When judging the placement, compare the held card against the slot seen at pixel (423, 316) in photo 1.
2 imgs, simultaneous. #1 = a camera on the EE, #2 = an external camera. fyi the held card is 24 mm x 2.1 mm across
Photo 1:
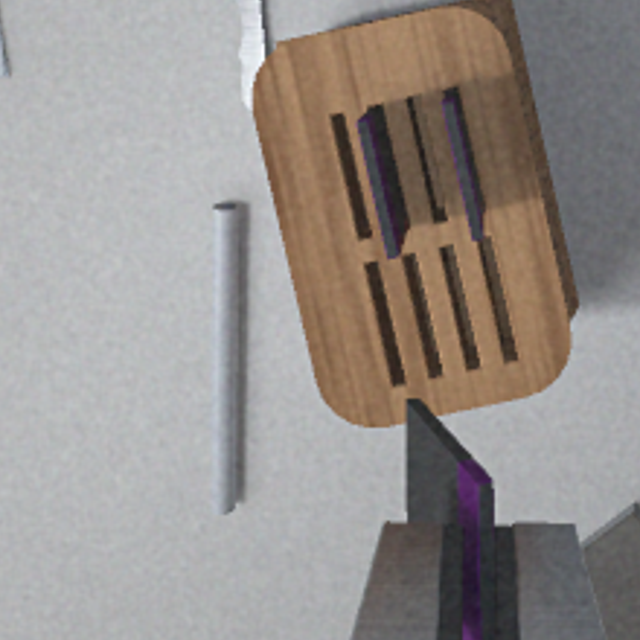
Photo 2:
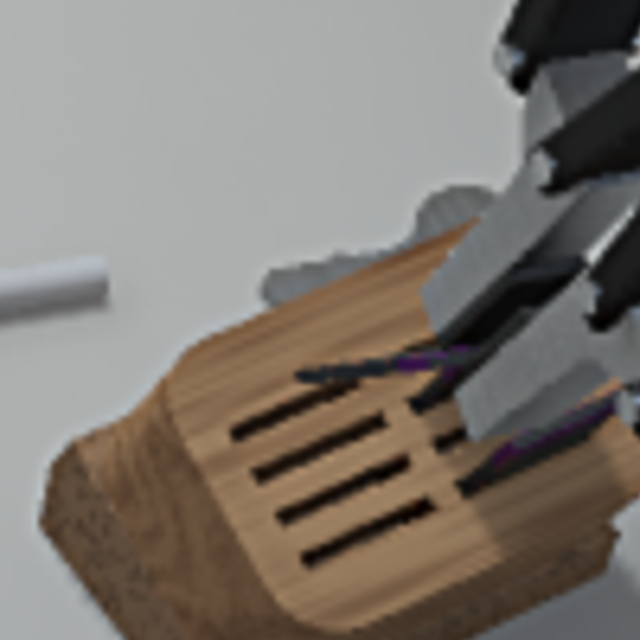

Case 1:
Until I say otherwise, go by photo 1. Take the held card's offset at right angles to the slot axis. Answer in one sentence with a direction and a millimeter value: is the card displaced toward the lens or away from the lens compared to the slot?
It is displaced 9 mm away from the lens.

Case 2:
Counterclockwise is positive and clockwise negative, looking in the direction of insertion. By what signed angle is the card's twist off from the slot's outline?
-13°

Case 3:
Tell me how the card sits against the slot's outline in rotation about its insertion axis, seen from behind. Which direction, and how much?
Clockwise, 13 degrees

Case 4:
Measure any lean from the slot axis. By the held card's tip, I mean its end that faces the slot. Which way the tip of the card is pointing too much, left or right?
It points too much to the left.

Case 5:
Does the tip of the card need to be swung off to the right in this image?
Yes.

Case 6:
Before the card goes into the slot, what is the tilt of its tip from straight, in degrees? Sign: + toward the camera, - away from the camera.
-11°

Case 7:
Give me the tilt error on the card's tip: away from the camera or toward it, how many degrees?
Away from the camera, 11°

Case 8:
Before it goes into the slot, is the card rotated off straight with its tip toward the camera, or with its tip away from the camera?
It's rotated with its tip away from the camera.

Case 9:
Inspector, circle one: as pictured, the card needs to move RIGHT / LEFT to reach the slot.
Left
